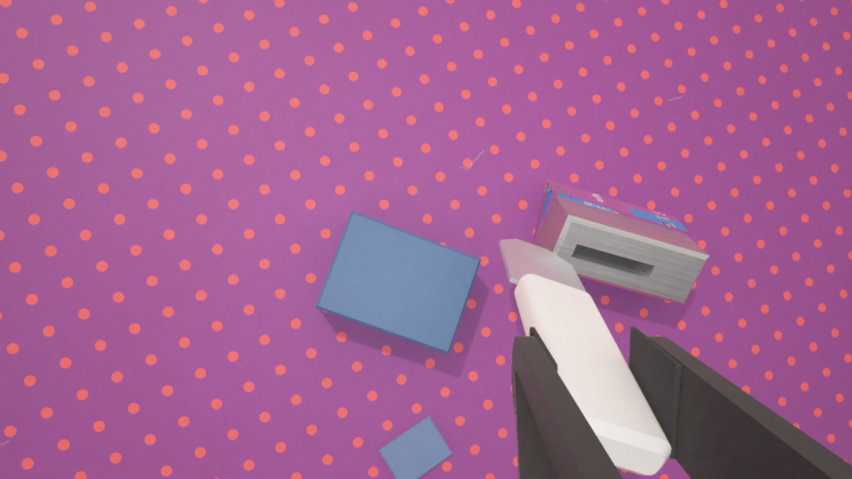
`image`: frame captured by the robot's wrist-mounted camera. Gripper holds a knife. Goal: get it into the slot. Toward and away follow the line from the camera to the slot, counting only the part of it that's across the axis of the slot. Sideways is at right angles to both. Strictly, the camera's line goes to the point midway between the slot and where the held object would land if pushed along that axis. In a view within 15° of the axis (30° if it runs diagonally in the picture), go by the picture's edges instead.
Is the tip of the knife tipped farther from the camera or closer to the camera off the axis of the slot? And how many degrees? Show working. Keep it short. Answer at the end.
If it were straight, the knife would be seen about 26° from end-on
It's seen about 25° from end-on
Its tail end leans 26 - 25 = 1° closer to the camera, so its tip points farther from the camera
Answer: Farther, 1 degree
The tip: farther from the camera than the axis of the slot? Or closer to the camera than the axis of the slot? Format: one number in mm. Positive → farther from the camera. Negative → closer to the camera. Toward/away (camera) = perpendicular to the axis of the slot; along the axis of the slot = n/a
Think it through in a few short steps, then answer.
Tip at (531, 244), slot at (613, 261)
Gap along the axis ≈ 1.0 mm
Pushed straight in, it lands at (531, 243)
Its miss has a component of 55.8 px closer to the camera
Scale that way ≈ 2.48 px/mm
Offset = 55.8 / 2.48 = 22.5 mm
Answer: -22.5
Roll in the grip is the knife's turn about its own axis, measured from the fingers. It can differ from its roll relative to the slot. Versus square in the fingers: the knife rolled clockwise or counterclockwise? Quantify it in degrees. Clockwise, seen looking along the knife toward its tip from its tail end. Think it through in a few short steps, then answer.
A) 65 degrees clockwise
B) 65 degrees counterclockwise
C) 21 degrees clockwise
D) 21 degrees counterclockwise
Across its tip, its midline runs from (516, 239) to (547, 250)
Square in the fingers, that would run from (514, 245) to (548, 244)
So it's rolled about 21° clockwise
Answer: C
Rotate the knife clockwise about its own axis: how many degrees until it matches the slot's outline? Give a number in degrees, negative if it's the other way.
-3
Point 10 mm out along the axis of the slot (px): (622, 273)
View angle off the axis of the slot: 31 degrees
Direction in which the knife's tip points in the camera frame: [-0.01, -0.40, 0.92]
